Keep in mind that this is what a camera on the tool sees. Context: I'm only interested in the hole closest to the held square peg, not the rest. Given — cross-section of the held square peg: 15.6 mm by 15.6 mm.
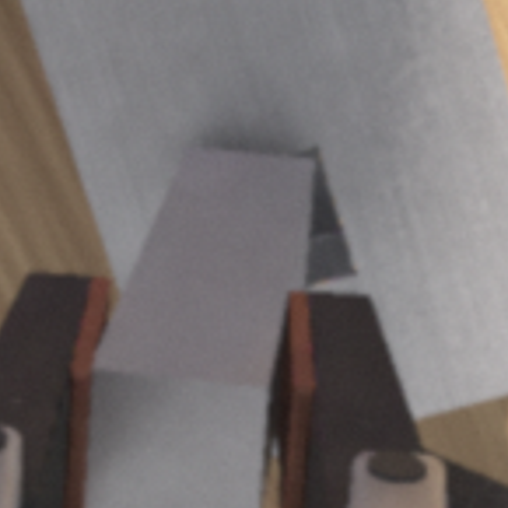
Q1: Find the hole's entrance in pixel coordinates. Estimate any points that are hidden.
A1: x=270, y=229
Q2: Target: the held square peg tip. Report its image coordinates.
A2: x=246, y=213
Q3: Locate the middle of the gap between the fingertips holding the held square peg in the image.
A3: x=194, y=354
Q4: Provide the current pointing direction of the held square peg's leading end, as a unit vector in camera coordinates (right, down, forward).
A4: [0.10, -0.24, 0.97]
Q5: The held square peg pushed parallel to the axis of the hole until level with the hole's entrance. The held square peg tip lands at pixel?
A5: x=246, y=206
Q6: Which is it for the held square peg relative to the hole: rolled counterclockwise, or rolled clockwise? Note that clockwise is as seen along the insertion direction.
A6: Clockwise
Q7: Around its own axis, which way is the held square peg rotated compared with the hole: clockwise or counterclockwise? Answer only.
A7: Clockwise
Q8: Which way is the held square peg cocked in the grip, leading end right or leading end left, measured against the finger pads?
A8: Right
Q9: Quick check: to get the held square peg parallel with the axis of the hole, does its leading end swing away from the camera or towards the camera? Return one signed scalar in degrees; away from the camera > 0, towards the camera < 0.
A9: 2
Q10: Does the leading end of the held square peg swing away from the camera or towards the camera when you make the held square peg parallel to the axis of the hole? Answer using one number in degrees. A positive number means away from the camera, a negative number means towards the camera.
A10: 2
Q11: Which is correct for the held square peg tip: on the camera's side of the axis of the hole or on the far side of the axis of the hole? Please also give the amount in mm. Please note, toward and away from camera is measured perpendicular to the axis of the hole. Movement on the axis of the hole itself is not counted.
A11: Camera's side, 2.7 mm
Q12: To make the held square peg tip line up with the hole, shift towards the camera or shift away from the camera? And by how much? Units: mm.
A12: Away, 2.7 mm
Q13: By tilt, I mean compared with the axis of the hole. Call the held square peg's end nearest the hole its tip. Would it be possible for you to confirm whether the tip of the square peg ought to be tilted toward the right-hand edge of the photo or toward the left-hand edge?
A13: It ought to be tilted toward the left-hand edge.
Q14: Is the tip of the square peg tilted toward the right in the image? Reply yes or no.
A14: yes
